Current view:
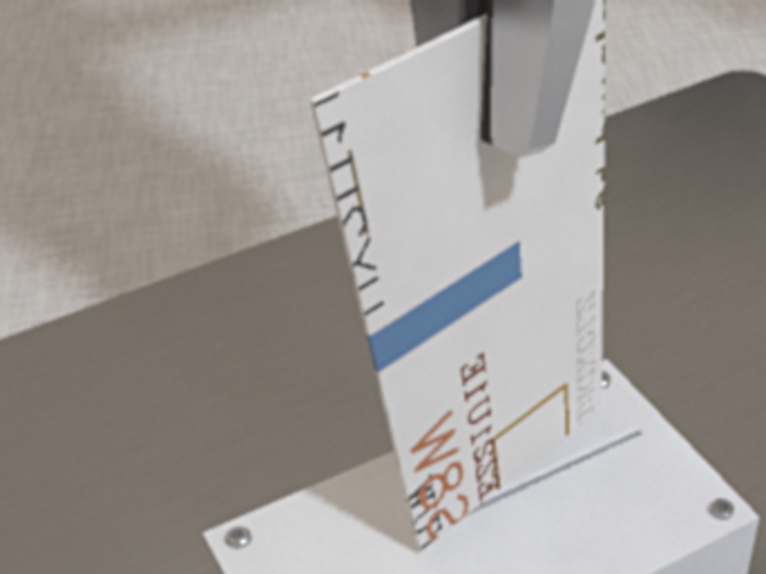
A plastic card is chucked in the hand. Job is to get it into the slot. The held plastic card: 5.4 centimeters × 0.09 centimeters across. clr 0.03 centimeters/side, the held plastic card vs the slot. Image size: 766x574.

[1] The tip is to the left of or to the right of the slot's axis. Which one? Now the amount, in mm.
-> 3.7 mm left
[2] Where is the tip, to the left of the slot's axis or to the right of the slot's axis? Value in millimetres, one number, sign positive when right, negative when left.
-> -3.7
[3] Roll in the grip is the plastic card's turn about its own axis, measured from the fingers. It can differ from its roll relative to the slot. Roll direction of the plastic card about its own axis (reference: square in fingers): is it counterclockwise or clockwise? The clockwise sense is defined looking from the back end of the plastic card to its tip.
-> clockwise
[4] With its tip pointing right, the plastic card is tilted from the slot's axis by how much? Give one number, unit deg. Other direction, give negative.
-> -0.4
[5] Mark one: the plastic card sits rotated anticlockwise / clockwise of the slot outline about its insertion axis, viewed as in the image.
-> anticlockwise
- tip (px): (514, 475)
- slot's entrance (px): (533, 479)
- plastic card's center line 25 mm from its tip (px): (505, 381)
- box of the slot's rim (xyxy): [419, 429, 638, 534]
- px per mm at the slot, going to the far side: 3.5
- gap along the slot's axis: 1.4 mm
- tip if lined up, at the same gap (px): (532, 474)
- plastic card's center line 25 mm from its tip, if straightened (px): (504, 382)
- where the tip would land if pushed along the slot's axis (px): (515, 480)
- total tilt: 0.5°
